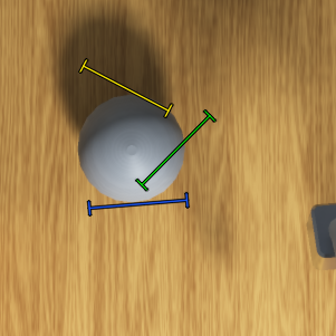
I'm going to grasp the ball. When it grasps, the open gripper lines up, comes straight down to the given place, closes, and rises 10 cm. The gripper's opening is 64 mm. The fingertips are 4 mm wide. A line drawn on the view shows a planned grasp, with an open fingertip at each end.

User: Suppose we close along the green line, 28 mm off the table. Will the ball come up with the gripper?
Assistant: No
